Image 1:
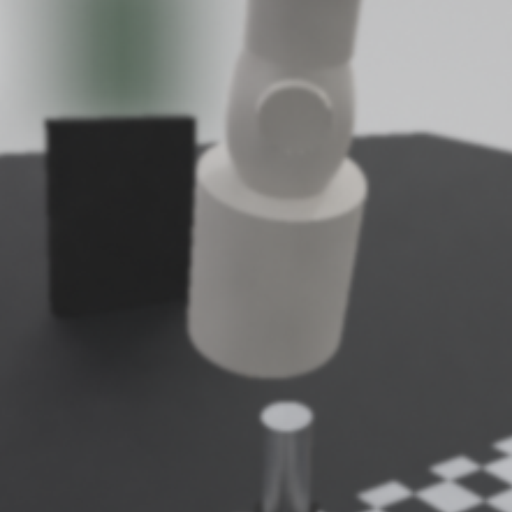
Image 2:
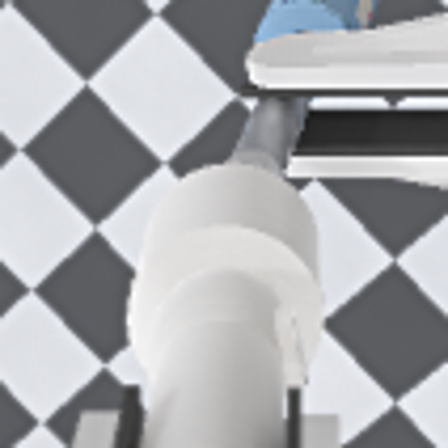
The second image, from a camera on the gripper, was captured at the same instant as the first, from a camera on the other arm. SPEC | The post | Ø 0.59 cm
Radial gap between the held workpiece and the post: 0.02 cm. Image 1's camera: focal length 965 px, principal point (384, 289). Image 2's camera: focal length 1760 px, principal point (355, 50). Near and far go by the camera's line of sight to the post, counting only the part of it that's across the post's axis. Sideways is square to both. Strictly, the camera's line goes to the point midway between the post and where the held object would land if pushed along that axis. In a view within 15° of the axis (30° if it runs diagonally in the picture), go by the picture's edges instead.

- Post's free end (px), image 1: (286, 416)
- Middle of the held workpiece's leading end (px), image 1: (264, 329)
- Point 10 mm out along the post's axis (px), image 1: (287, 343)
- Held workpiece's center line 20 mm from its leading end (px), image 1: (282, 177)
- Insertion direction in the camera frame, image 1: [-0.05, 0.89, 0.45]
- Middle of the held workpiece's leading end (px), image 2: (232, 246)
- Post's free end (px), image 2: (253, 175)
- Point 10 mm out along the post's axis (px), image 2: (237, 215)
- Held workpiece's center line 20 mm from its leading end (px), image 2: (225, 318)
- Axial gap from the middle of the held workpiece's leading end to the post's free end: 11.4 mm
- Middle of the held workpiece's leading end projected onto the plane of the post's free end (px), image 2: (251, 199)
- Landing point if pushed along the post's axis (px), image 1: (265, 413)
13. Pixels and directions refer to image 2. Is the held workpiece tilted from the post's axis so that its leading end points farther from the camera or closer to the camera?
Farther
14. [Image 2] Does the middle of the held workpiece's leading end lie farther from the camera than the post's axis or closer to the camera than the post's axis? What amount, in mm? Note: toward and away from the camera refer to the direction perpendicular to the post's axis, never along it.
2.6 mm farther
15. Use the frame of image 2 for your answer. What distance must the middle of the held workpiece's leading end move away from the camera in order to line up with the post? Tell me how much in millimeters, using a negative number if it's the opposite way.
-2.6
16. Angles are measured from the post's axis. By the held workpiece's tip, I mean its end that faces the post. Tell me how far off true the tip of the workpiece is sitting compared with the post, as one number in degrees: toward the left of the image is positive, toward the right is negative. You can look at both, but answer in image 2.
5°
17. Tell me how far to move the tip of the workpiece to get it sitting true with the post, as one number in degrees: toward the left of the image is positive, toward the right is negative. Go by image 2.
-5°
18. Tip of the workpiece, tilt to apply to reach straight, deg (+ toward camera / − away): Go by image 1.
10°
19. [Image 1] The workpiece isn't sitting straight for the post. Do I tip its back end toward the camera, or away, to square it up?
Away
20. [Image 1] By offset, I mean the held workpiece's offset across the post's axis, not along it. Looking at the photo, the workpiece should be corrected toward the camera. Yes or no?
Yes
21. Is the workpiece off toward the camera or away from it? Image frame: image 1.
away
